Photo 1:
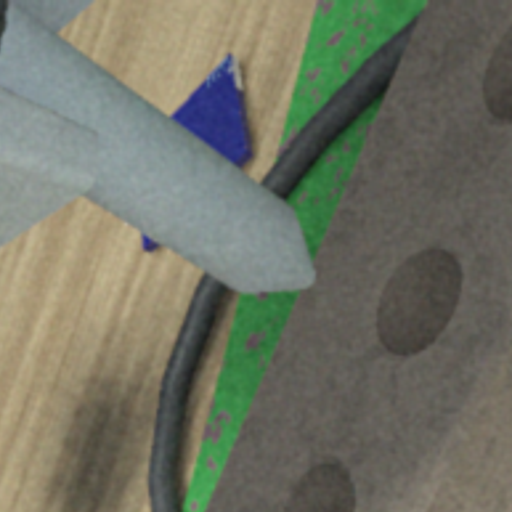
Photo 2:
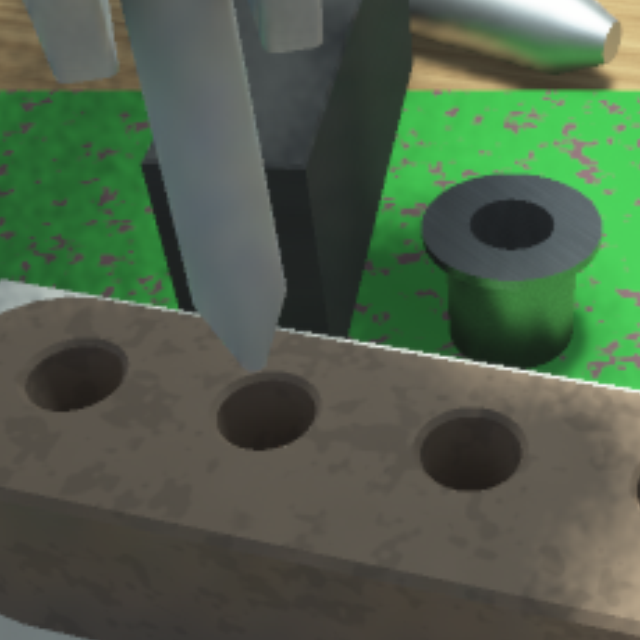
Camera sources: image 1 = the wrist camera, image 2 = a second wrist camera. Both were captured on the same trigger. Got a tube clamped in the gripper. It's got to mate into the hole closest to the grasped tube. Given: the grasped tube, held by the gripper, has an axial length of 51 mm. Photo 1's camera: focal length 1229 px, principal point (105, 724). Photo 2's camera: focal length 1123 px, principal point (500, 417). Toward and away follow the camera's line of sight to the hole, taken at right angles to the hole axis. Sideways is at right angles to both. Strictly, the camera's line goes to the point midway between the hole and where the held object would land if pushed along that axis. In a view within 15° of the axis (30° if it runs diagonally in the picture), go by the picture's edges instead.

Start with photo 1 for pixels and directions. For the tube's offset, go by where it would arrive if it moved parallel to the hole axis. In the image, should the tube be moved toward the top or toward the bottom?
Top

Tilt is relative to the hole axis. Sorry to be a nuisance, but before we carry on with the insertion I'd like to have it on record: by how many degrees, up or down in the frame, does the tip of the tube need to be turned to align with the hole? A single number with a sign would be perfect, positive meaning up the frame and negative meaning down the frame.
+6°

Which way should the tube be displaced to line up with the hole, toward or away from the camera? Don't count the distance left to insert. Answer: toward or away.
toward

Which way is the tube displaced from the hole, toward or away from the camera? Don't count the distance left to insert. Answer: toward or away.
away

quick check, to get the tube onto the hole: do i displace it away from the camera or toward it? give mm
toward the camera, 3.5 mm

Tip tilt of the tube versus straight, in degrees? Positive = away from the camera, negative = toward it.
+9°

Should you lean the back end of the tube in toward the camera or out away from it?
away
